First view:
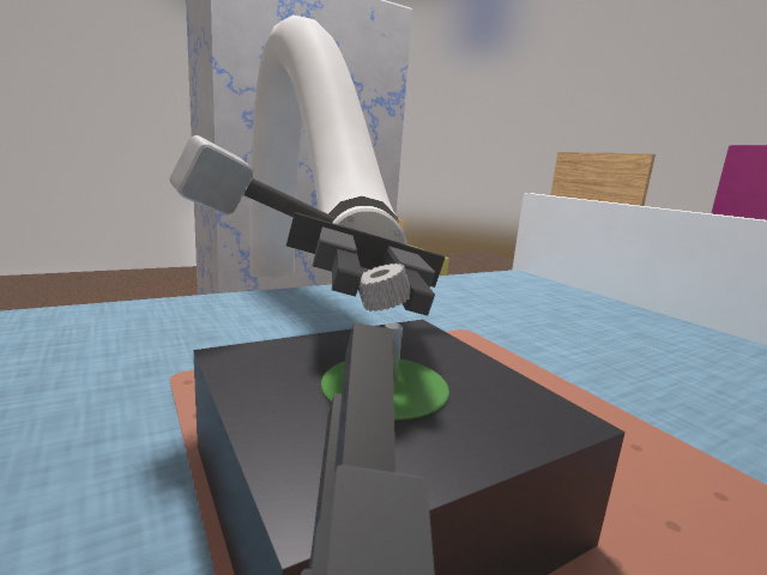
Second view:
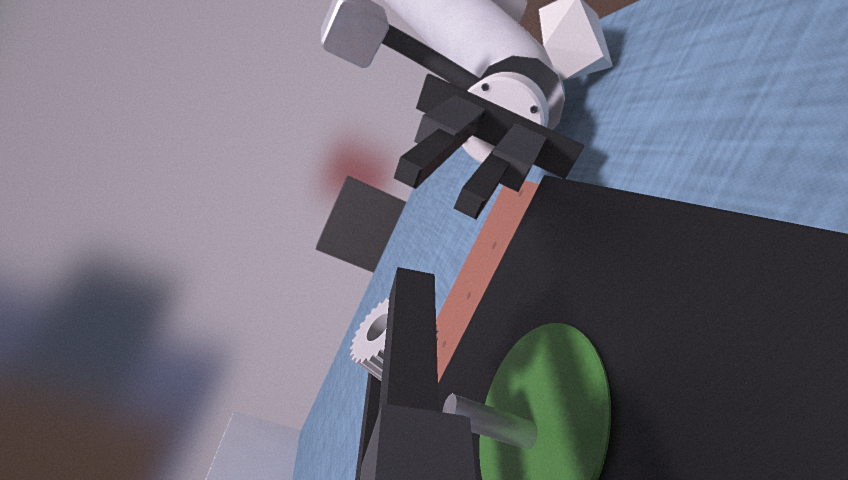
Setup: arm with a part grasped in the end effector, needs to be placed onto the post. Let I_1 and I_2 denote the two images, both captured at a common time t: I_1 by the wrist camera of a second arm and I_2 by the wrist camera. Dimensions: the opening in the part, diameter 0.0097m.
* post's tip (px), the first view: (393,325)
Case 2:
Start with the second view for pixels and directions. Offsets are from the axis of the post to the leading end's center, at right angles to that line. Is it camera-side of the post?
No.
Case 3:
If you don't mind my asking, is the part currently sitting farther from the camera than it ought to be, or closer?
farther
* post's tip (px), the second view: (449,408)
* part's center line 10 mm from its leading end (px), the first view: (381,281)
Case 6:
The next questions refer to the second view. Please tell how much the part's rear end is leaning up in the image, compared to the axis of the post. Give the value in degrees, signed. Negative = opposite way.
15
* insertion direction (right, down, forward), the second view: [0.89, 0.39, 0.25]
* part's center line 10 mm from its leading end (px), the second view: (387,334)
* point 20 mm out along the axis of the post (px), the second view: (390,389)
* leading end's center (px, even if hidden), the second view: (409,351)
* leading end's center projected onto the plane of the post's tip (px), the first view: (385,333)
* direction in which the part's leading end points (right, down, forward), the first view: [0.28, 0.90, 0.32]
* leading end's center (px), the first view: (387,299)
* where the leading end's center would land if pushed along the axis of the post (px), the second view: (456,368)
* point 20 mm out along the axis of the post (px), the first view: (397,288)
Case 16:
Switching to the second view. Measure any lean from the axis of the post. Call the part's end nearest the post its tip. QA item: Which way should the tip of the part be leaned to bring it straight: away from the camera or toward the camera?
The tip should be leaned 15° toward the camera.
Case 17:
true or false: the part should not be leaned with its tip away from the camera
true
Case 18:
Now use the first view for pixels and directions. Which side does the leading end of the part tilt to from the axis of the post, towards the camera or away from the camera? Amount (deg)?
away, 5 degrees
